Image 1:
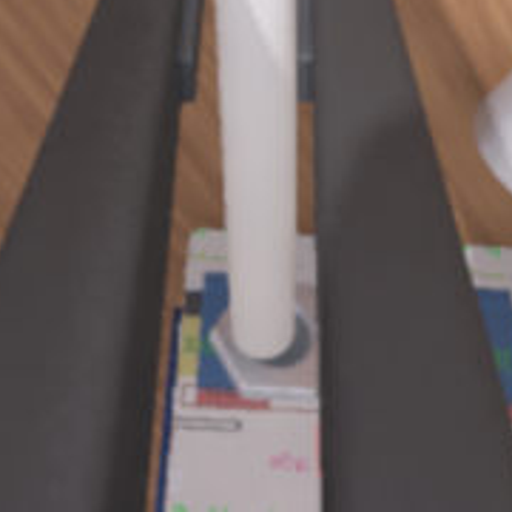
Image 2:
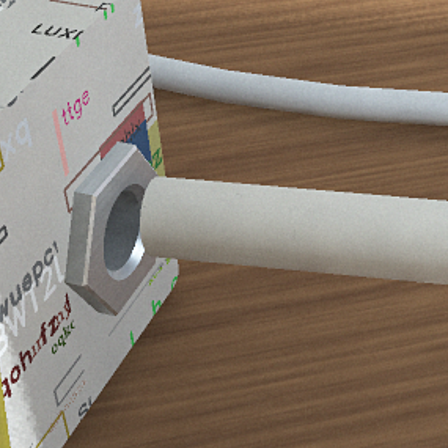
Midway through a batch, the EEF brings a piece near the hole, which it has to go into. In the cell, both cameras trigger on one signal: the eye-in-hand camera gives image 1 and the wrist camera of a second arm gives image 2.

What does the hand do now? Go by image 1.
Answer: Swing the piece's back end 6 degrees to the right and 3 degrees away from the viewer, pivoting on its tip. Shift the piece 3 mm to the right and 2 mm away from the viewer. Then guide it straight in.
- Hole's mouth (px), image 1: (279, 332)
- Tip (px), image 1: (263, 327)
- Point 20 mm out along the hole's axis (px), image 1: (291, 263)
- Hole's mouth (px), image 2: (127, 232)
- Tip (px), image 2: (155, 216)
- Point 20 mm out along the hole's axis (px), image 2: (258, 258)
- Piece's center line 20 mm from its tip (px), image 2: (291, 228)
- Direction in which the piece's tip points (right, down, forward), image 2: [-0.98, -0.09, 0.15]
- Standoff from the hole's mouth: 3 mm
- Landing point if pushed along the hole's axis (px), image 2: (137, 212)
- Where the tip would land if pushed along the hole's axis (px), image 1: (261, 337)
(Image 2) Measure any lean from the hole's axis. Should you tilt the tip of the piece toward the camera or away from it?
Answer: away
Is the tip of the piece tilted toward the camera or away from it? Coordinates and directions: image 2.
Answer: toward
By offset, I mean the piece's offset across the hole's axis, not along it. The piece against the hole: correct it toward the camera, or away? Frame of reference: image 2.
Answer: toward the camera
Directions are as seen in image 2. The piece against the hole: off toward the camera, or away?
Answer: away
